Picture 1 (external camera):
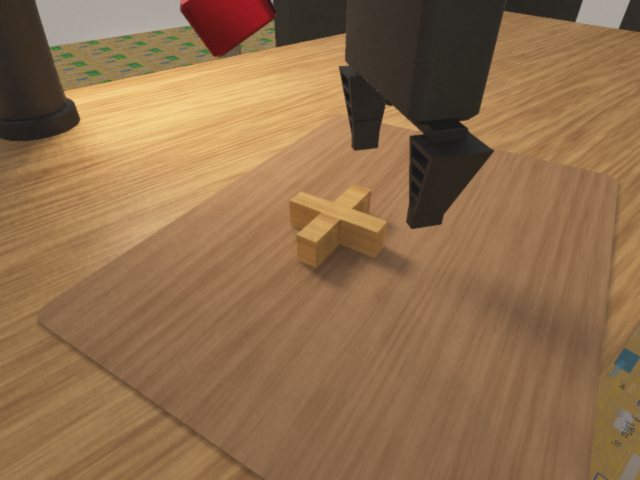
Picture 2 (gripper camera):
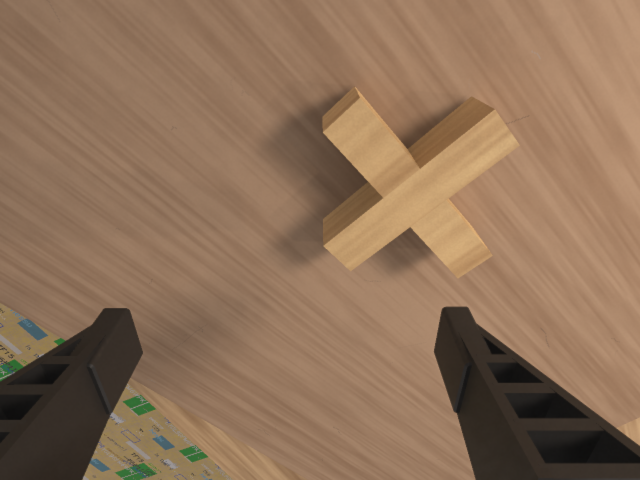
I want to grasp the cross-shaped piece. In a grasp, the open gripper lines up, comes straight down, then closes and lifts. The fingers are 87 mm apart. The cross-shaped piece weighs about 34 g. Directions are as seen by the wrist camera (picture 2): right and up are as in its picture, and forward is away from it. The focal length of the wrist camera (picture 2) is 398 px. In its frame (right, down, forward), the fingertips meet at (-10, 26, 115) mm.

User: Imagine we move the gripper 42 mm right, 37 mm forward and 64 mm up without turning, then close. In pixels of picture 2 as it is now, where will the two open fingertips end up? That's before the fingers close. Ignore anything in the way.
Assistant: (291, 143) and (517, 142)

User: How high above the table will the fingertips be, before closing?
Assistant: 9 mm

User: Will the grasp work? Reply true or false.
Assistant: true

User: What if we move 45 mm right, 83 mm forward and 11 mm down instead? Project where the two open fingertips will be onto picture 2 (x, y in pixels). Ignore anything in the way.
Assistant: (303, 315) and (477, 314)
